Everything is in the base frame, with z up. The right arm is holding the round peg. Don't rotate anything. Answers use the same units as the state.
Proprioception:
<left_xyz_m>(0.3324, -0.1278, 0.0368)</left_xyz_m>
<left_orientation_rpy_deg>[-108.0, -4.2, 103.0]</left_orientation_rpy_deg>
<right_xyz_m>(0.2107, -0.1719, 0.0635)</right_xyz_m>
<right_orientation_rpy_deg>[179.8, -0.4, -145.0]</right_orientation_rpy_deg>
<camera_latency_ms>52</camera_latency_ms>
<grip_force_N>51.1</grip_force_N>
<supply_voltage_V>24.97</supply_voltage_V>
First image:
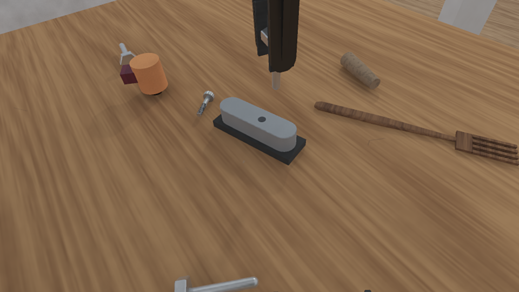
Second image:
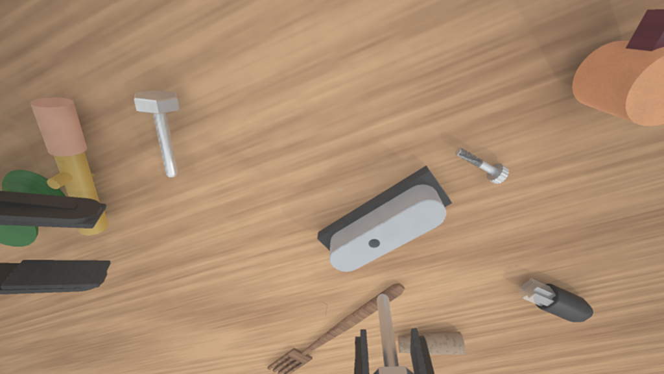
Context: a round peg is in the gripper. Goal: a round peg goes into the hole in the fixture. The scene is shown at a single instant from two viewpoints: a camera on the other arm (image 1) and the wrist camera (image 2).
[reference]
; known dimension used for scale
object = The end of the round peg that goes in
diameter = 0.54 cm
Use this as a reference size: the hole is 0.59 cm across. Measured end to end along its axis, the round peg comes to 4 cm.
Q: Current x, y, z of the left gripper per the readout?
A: (0.3324, -0.1278, 0.0368)
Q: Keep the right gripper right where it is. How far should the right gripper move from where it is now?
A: (0.0000, 0.0000, 0.0000)
